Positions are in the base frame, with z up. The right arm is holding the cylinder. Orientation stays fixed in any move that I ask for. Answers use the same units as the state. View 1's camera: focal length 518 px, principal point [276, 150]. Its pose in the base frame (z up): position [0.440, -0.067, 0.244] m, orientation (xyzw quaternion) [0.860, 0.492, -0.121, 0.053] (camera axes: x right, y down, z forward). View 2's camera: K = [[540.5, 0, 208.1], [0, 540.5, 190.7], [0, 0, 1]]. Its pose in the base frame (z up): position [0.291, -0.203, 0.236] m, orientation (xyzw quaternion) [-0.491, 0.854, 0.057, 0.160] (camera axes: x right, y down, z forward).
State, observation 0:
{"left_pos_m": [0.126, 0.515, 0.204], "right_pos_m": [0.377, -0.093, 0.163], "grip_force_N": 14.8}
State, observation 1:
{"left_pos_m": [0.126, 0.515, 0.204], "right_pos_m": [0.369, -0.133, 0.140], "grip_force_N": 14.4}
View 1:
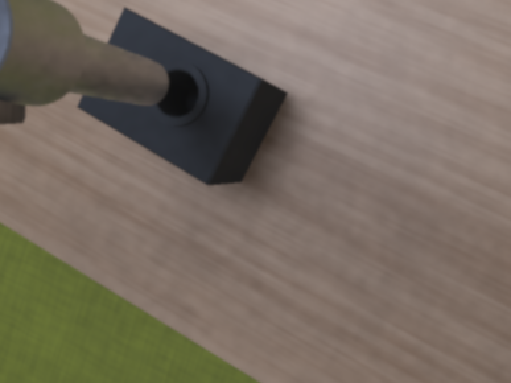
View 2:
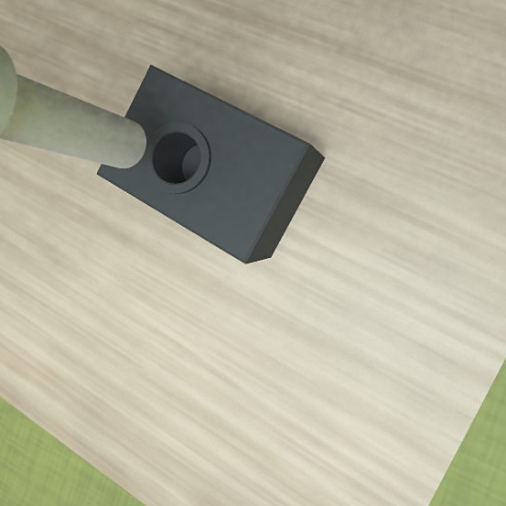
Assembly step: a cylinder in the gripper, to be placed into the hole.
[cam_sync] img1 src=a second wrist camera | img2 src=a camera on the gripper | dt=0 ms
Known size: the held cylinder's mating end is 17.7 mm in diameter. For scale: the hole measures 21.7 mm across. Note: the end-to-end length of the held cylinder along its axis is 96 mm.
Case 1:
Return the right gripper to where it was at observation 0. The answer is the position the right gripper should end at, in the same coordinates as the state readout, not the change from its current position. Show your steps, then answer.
Now at [0.369, -0.133, 0.140]
Move by [0.008, 0.040, 0.023]
x: 0.369 + 0.008 = 0.377
y: -0.133 + 0.040 = -0.093
z: 0.140 + 0.023 = 0.163
Answer: [0.377, -0.093, 0.163]
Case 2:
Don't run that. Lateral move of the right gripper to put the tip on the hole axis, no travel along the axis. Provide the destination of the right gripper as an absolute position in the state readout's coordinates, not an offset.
[0.366, -0.137, 0.140]
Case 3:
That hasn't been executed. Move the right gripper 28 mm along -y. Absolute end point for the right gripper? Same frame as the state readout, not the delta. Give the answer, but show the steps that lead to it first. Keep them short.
Now at [0.369, -0.133, 0.140]
Move by [0.000, -0.028, 0.000]
x: 0.369 + 0.000 = 0.369
y: -0.133 - 0.028 = -0.161
z: 0.140 + 0.000 = 0.140
Answer: [0.369, -0.161, 0.140]
